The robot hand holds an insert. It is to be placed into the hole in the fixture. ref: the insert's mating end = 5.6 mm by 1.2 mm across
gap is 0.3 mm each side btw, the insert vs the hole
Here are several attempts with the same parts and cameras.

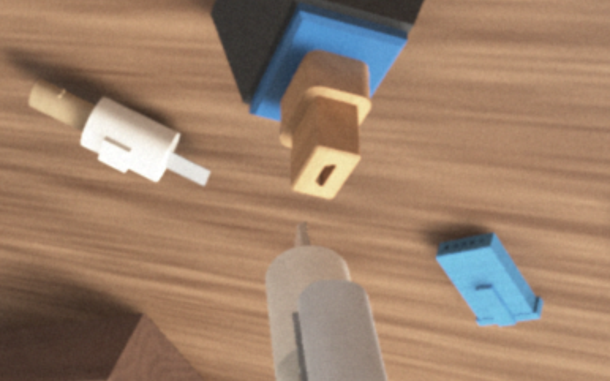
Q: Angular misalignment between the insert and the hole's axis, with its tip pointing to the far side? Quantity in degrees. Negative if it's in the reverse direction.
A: +15.9

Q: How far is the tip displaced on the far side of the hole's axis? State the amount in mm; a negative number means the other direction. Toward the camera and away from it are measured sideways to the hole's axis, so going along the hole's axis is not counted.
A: +0.3
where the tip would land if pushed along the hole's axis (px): (300, 176)

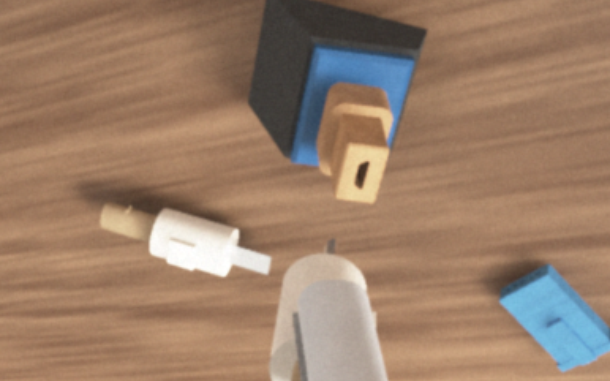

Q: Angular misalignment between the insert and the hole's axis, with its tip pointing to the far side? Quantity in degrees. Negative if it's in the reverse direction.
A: +6.2

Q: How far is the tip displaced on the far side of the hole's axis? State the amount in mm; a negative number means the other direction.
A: -3.0
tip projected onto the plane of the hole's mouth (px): (317, 167)

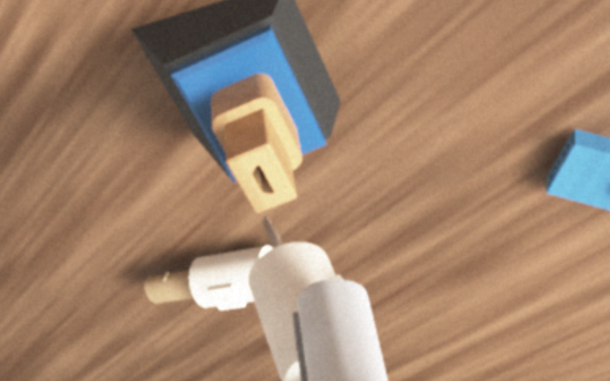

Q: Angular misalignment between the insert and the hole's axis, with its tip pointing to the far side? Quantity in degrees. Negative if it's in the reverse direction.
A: -5.7

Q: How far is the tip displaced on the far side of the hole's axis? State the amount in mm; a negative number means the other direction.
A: +1.6
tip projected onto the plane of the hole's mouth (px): (265, 188)

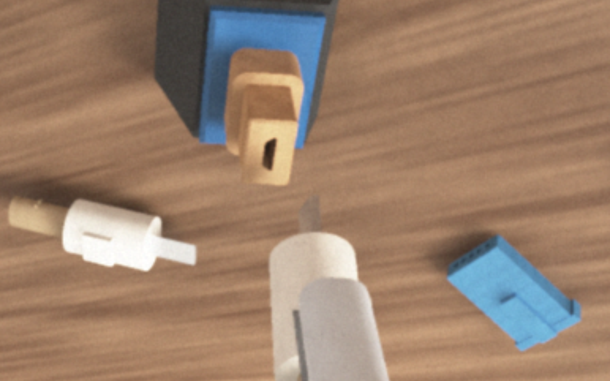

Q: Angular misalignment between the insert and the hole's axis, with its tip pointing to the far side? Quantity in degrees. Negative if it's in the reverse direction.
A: -12.2

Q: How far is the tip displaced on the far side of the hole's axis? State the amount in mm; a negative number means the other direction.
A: +4.6
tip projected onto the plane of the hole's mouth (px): (301, 172)

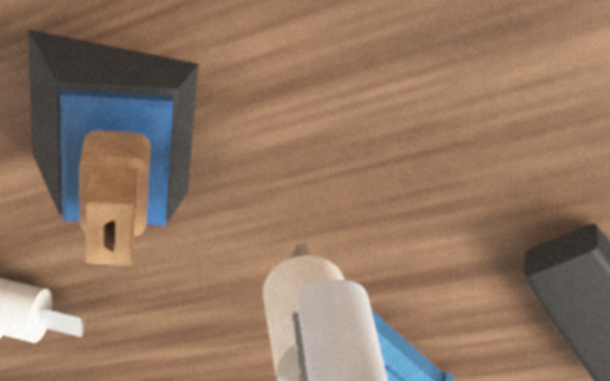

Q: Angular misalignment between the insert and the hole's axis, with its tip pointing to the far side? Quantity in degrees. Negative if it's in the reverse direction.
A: +5.4

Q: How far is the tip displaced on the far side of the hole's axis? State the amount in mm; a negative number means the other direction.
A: +3.5
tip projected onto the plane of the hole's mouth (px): (293, 246)

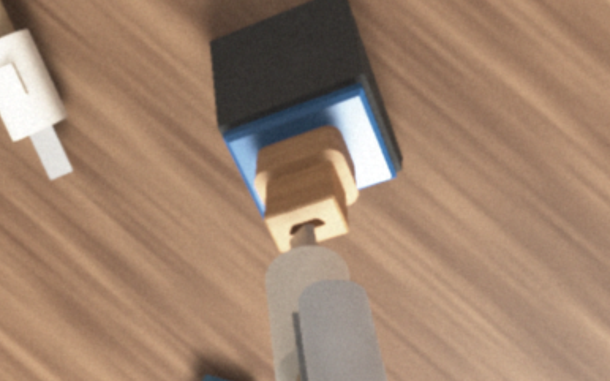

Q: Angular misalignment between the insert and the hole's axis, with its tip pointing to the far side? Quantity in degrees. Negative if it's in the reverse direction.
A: -4.0

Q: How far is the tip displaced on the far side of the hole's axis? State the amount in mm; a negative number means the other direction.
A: -1.2
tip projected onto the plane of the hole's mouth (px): (299, 219)

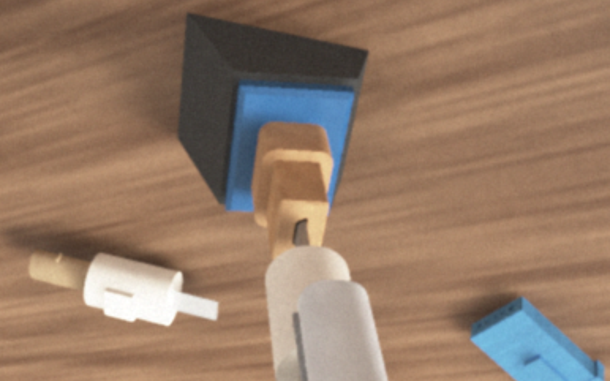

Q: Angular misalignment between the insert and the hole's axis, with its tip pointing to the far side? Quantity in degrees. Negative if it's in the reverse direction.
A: 0.0

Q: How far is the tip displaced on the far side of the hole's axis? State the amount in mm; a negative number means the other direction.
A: 0.0
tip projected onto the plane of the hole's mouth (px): (299, 233)

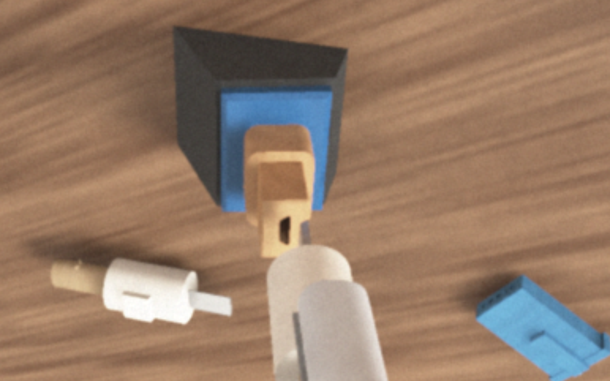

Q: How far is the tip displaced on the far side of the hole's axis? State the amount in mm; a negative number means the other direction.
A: -3.9
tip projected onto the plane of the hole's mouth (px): (299, 210)
